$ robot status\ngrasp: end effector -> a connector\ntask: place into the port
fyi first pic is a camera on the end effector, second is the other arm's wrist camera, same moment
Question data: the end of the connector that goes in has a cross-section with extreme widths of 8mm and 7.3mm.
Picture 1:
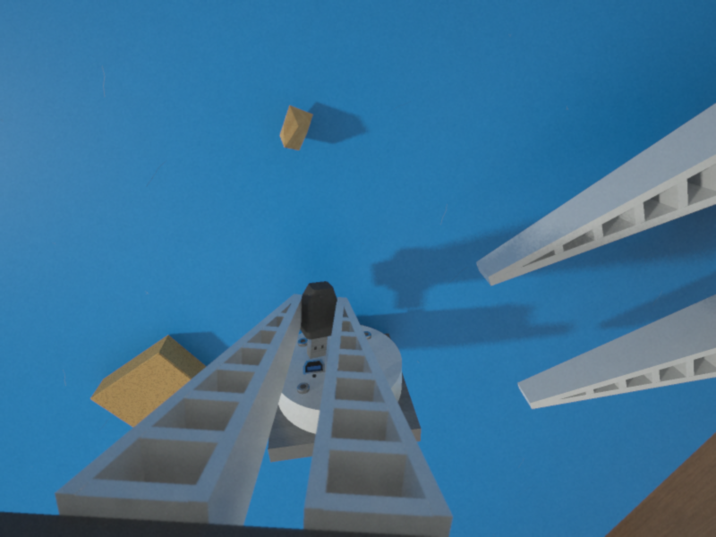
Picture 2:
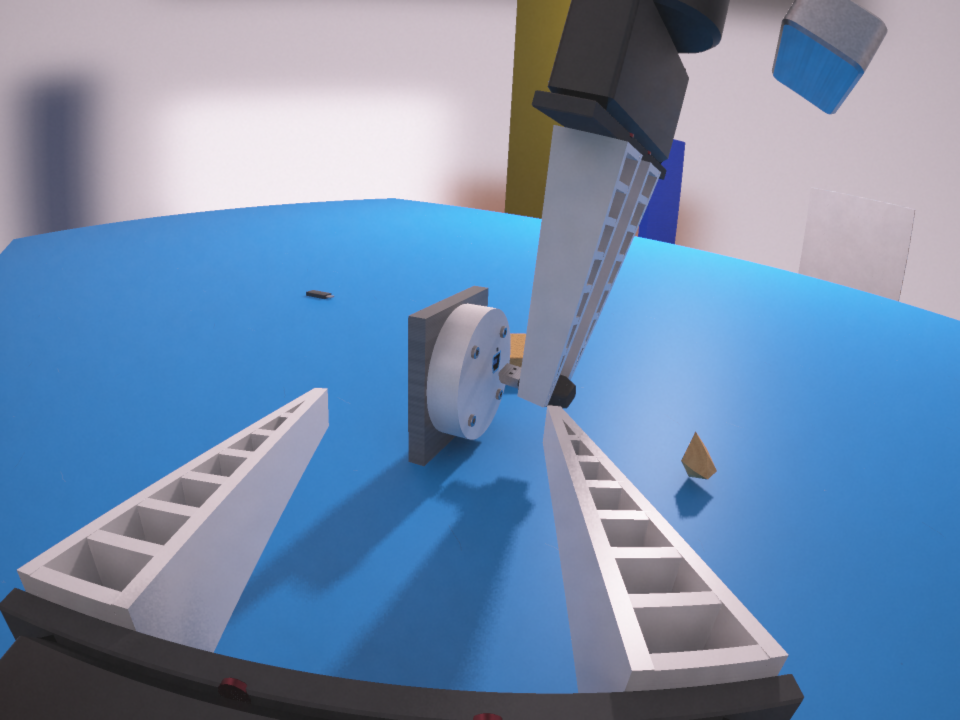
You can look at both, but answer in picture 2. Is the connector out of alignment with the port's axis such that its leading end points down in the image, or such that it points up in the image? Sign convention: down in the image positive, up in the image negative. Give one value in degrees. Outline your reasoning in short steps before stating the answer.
Leading end at (503, 373)
30 mm back along its center line: (559, 392)
If it were straight, that would be at (563, 385)
The difference has a component of 7.4 px down in the image
At about 2.18 px/mm, that's 7.4 / 2.18 = 3.4 mm
Its rear end leans asin(3.4 / 30) = 7° that way, so its leading end points up in the image
Answer: -7
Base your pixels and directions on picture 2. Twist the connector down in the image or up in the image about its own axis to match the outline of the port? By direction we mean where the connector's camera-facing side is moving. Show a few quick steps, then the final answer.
Across its leading end, its midline runs from (498, 378) to (507, 368)
Matched to the port, that would run from (498, 375) to (507, 371)
So it's rolled about 20° down in the image
Answer: up
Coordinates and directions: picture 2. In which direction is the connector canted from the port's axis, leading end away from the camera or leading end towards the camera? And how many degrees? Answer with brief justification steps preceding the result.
If it were straight, the connector would be seen about 72° from end-on
It's seen about 65° from end-on
Its rear end leans 72 - 65 = 7° towards the camera, so its leading end points away from the camera
Answer: 7 degrees away
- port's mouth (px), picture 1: (313, 366)
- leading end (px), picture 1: (315, 353)
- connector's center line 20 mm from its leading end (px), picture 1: (318, 316)
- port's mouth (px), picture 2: (496, 362)
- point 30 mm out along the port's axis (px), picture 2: (556, 374)
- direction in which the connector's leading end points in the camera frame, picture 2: [-0.85, -0.28, 0.45]
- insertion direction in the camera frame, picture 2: [-0.92, -0.18, 0.34]
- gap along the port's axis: 4.2 mm
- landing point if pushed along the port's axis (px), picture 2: (494, 371)
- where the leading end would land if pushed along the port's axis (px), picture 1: (315, 360)
